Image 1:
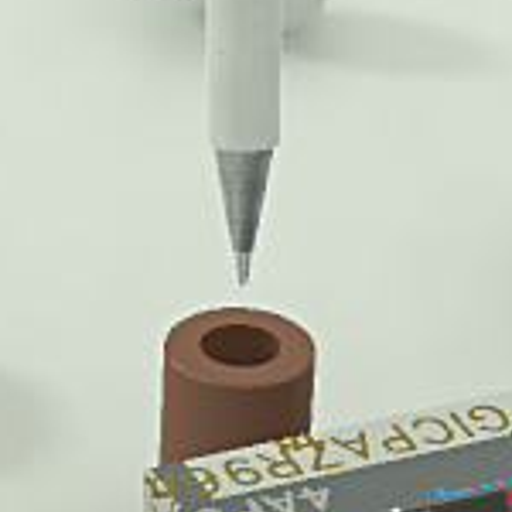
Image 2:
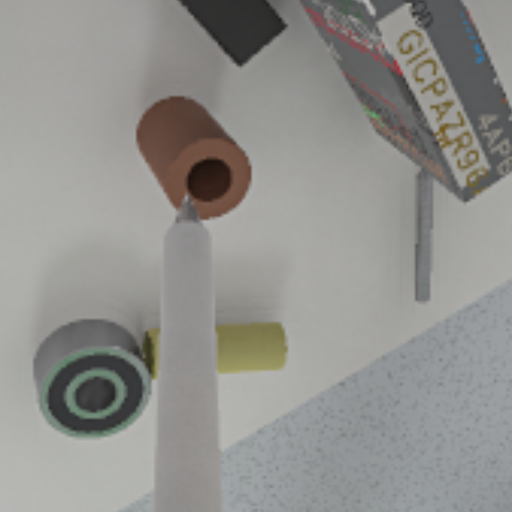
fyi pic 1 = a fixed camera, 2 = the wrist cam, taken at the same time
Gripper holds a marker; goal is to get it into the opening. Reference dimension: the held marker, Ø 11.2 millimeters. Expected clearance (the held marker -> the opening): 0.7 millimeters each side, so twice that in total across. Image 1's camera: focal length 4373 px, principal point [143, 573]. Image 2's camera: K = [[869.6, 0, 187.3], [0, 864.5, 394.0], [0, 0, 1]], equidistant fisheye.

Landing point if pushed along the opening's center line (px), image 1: [241, 319]
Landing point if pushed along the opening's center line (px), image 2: [181, 186]
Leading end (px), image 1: [242, 284]
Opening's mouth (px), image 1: [240, 345]
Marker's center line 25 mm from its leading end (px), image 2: [187, 247]
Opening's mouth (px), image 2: [209, 180]
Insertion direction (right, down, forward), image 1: [-0.03, 0.82, 0.57]
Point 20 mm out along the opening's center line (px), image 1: [246, 233]
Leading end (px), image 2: [187, 195]
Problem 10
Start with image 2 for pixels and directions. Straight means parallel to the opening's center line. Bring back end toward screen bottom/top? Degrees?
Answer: Toward screen top, 5°
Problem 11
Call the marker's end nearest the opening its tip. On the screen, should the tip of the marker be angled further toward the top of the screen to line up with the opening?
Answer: No
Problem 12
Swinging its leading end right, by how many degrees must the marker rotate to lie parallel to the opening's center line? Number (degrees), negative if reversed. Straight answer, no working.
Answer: -15
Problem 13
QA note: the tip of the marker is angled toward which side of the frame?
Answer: Right
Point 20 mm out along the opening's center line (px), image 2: [232, 210]
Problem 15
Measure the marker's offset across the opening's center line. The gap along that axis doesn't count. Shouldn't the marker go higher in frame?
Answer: Yes
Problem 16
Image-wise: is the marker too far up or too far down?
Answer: Too far down
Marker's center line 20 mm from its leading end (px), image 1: [243, 158]
